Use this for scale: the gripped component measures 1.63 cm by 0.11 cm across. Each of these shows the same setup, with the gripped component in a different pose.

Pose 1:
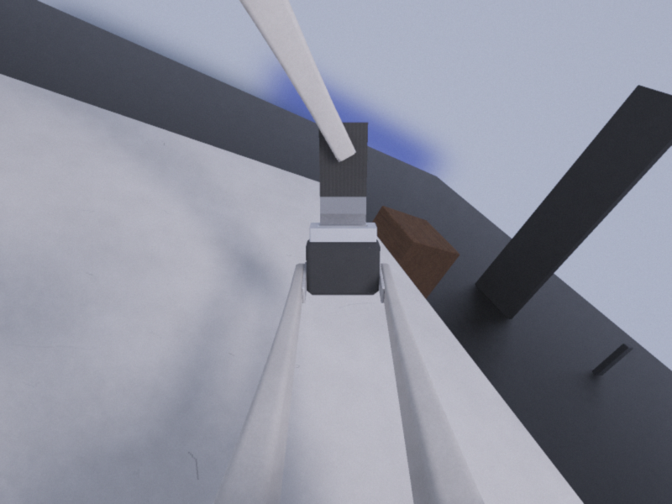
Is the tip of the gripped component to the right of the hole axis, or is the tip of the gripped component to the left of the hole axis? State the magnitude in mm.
0 mm
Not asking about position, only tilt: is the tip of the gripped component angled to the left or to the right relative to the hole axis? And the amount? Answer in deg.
0 degrees
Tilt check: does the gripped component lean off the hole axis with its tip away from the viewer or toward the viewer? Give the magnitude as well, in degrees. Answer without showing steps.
0 degrees
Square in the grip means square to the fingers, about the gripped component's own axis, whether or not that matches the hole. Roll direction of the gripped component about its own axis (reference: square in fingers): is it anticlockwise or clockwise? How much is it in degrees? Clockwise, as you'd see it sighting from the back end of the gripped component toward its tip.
0 degrees
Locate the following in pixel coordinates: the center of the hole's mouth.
(342, 225)

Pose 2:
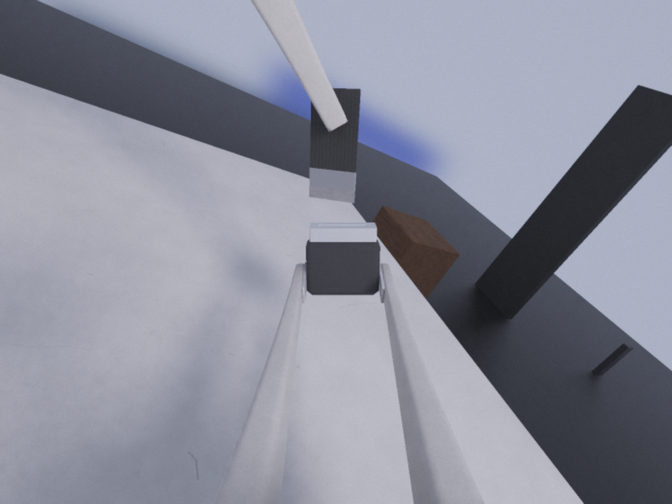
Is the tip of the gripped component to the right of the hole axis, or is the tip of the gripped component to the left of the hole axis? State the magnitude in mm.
left, 4 mm
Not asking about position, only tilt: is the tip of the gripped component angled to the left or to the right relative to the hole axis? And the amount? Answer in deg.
left, 2 degrees
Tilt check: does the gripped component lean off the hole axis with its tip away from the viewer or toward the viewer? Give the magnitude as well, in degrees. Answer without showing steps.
away, 3 degrees
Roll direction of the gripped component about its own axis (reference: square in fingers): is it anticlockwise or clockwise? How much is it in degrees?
clockwise, 23 degrees
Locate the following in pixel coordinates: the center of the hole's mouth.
(342, 225)

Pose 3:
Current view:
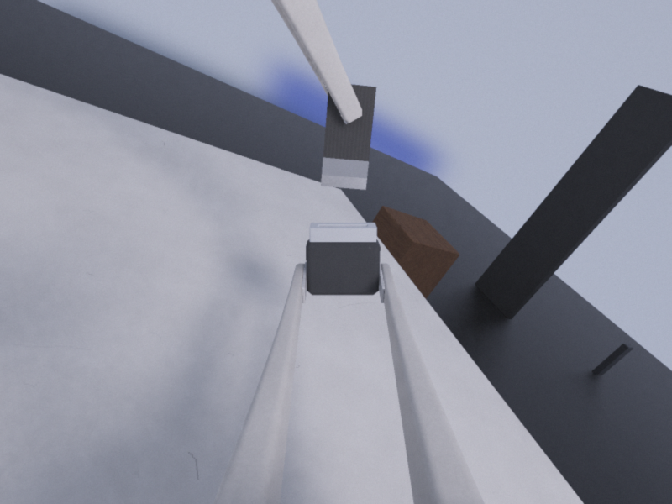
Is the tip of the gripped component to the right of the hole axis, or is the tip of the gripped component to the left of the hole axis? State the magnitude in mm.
0 mm
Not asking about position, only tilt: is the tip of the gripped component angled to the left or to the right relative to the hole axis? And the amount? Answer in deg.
left, 5 degrees
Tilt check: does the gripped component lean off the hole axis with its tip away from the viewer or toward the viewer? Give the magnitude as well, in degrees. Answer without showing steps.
toward, 3 degrees
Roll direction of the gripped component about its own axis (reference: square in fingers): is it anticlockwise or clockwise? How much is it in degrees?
clockwise, 5 degrees
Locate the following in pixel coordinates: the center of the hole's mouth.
(342, 225)

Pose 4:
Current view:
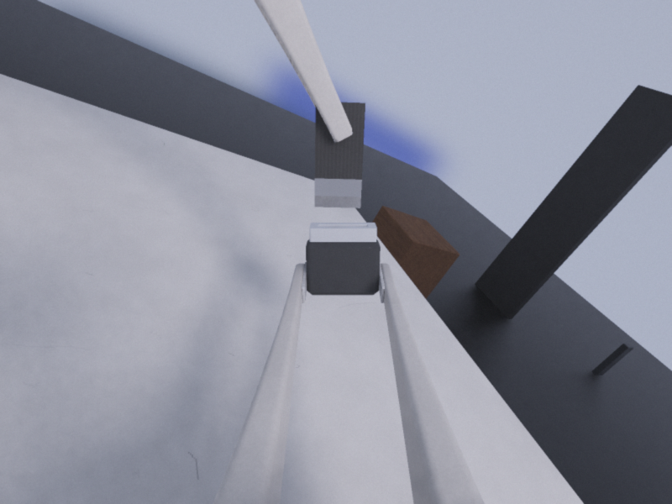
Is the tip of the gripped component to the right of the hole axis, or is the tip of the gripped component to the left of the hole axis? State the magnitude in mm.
left, 2 mm
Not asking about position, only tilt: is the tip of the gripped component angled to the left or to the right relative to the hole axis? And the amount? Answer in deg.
left, 2 degrees
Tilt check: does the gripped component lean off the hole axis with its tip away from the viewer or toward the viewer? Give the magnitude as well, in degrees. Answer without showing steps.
0 degrees
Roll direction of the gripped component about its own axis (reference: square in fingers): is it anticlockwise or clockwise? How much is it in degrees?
clockwise, 5 degrees
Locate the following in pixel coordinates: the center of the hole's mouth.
(342, 225)

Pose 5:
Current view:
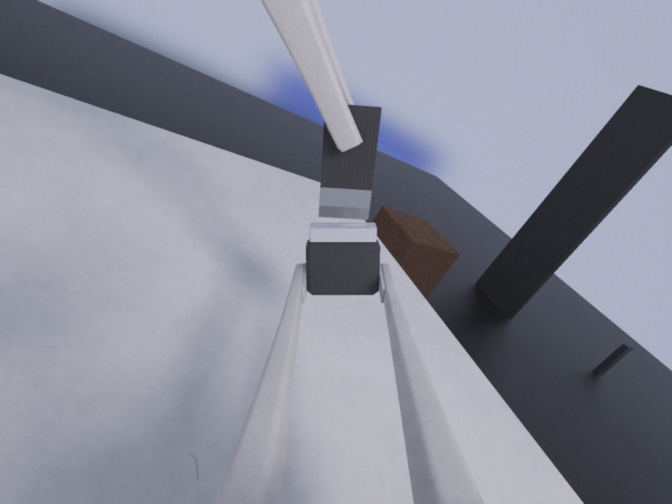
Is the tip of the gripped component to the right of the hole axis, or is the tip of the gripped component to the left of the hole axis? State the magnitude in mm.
0 mm
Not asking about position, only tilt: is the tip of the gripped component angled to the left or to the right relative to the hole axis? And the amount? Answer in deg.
left, 5 degrees
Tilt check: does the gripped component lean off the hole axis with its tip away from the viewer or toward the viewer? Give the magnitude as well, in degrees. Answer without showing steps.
away, 9 degrees
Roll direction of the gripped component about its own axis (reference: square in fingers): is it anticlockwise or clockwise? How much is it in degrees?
anticlockwise, 16 degrees
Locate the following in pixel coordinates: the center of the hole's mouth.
(342, 225)

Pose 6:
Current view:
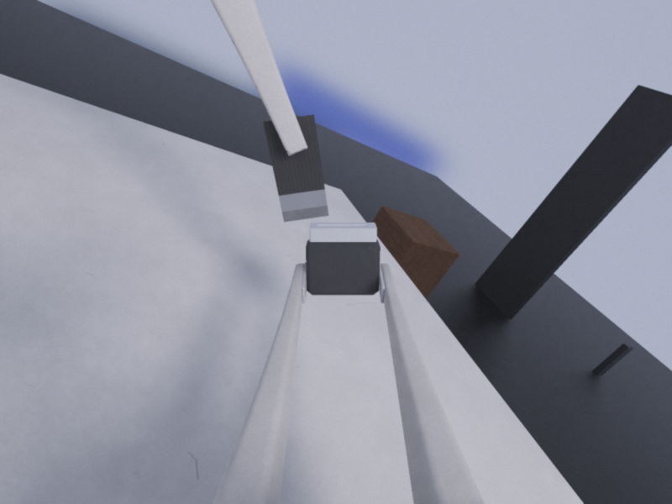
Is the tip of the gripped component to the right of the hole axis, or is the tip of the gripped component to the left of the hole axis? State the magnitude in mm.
left, 13 mm
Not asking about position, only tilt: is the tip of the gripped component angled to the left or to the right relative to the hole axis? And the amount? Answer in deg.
right, 8 degrees
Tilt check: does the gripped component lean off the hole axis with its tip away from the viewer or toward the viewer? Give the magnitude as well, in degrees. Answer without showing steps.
away, 10 degrees
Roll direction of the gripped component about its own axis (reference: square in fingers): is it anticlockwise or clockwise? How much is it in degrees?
clockwise, 2 degrees
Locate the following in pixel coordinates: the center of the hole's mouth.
(342, 225)

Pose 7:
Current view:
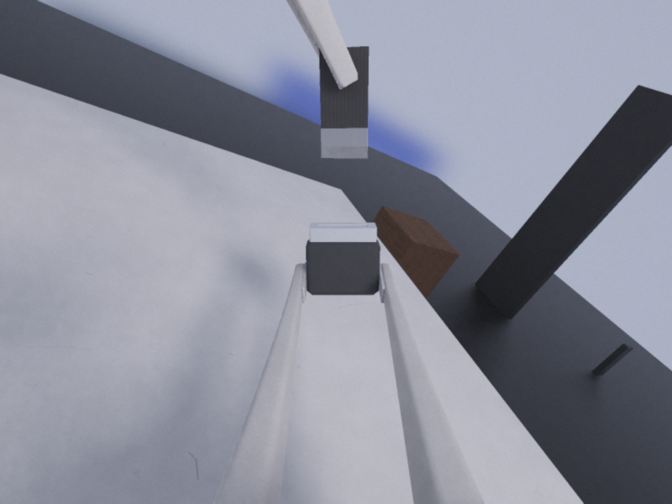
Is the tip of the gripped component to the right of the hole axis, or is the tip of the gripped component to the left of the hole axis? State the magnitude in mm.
0 mm
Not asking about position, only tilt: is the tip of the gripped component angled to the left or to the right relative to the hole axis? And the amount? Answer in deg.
right, 1 degree
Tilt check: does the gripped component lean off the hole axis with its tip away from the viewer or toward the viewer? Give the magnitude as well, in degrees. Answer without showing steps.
away, 1 degree
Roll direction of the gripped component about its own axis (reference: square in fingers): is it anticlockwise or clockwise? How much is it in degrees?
clockwise, 20 degrees
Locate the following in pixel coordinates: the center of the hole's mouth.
(342, 225)
